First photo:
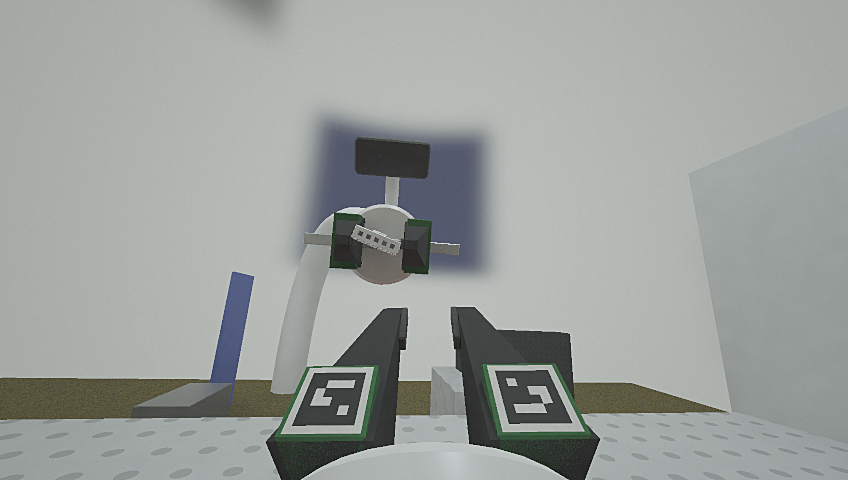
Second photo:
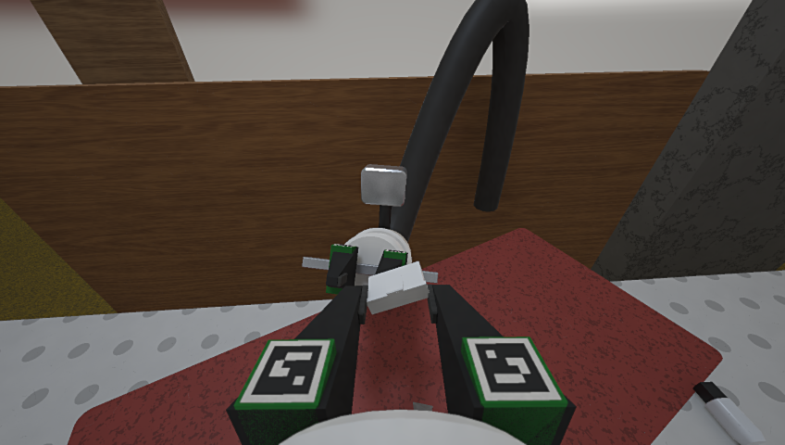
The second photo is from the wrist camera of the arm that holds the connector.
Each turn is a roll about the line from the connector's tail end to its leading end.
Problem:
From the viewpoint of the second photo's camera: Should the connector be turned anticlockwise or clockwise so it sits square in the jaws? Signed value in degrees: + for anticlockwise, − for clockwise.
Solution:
-18

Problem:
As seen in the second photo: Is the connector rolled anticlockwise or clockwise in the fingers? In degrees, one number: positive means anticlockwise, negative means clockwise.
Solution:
18

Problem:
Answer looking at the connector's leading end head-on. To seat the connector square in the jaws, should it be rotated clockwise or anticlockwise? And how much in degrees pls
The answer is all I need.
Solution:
18 deg anticlockwise
